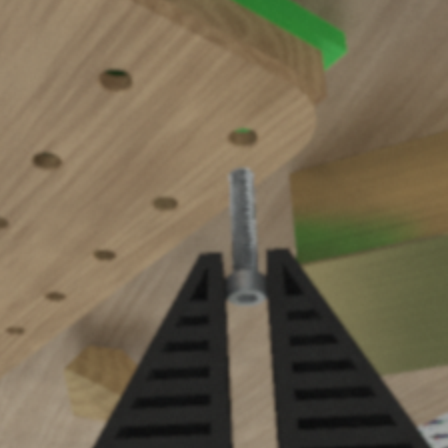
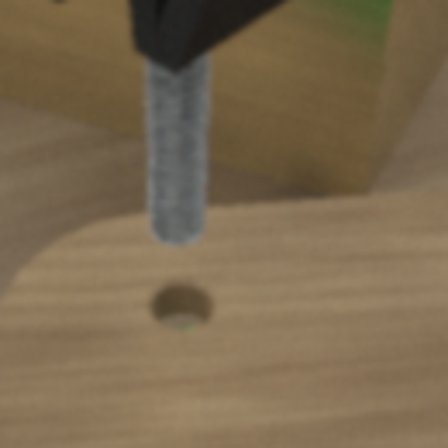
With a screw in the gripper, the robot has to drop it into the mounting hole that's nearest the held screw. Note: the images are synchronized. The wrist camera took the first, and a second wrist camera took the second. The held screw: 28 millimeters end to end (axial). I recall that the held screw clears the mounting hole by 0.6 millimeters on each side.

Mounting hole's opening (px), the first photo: (243, 138)
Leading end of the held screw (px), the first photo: (241, 174)
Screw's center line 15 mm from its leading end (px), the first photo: (244, 238)
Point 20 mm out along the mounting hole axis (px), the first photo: (247, 220)
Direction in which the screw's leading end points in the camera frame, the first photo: [-0.02, -0.88, 0.47]
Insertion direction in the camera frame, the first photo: [-0.03, -0.88, 0.47]
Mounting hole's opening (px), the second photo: (182, 303)
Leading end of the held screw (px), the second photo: (176, 228)
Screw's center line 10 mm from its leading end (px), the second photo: (177, 125)
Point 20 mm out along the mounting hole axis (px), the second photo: (182, 110)
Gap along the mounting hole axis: 0.98 cm
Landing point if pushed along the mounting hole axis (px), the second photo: (177, 314)
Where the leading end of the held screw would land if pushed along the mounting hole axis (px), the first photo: (239, 134)
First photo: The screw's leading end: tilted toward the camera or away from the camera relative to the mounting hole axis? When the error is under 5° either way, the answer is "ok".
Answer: ok
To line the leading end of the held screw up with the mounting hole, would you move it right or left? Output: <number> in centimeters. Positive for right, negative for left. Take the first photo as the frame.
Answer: 0.07
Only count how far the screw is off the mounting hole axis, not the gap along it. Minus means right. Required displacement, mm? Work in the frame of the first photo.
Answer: -0.7 mm
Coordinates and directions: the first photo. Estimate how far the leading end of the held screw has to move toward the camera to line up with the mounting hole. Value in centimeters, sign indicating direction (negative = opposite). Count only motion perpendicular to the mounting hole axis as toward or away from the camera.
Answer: -0.14
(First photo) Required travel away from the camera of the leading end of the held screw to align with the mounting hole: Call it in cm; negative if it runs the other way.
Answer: 0.14
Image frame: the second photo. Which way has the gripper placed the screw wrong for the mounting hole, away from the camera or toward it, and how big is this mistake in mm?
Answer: Toward the camera, 1.5 mm.
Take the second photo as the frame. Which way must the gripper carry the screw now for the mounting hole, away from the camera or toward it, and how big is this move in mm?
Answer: Away from the camera, 1.5 mm.
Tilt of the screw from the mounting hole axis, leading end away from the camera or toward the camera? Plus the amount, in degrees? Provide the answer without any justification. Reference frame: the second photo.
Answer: 0°
